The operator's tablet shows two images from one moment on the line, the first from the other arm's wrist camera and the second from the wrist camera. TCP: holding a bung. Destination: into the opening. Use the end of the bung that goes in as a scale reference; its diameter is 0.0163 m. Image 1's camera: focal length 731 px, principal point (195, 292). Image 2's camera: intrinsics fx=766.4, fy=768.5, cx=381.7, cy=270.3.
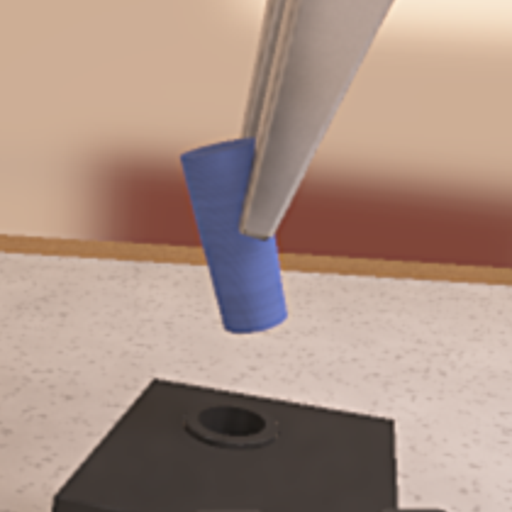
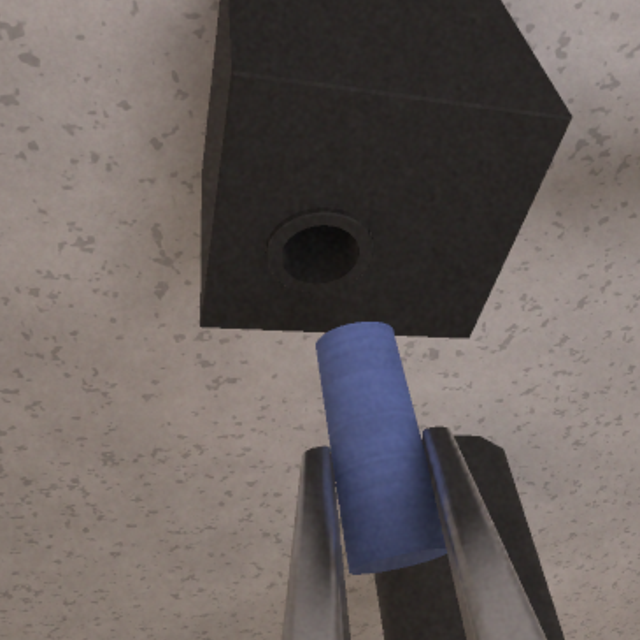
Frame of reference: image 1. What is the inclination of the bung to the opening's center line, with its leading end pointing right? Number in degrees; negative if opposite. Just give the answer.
17
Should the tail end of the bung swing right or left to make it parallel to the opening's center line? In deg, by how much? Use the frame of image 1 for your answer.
17° right
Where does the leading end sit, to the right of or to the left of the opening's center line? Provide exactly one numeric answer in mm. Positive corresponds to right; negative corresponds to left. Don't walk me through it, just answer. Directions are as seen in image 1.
3.1
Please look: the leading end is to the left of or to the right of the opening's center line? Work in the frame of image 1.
Right
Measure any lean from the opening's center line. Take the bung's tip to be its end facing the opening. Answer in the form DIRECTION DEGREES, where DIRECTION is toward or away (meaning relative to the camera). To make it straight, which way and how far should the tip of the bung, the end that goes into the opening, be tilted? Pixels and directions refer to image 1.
toward 5
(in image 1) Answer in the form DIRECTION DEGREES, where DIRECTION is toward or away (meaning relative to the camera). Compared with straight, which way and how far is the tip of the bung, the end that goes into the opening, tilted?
away 5
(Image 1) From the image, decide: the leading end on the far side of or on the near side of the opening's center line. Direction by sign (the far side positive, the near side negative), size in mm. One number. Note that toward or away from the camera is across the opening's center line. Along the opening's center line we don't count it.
-3.6
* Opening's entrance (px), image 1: (231, 420)
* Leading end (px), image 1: (255, 320)
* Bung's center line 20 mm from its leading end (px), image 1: (237, 239)
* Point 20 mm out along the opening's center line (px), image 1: (239, 344)
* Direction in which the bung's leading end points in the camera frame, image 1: [0.22, 0.93, 0.30]
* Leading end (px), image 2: (354, 339)
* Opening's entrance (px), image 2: (320, 255)
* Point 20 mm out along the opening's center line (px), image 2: (330, 322)
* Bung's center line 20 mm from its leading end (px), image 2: (375, 440)
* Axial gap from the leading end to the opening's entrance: 27.4 mm
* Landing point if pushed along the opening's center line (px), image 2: (337, 244)
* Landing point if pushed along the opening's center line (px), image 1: (243, 428)
